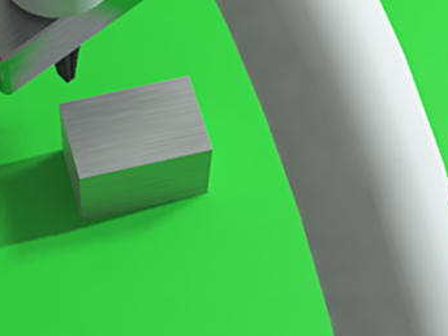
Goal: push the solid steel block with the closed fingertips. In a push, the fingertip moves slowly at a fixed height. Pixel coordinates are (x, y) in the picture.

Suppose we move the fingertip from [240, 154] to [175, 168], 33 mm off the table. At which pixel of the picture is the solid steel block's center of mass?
[134, 149]

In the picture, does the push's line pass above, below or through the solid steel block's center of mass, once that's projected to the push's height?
Below it

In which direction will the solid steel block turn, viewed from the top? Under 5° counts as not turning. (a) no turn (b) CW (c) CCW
b
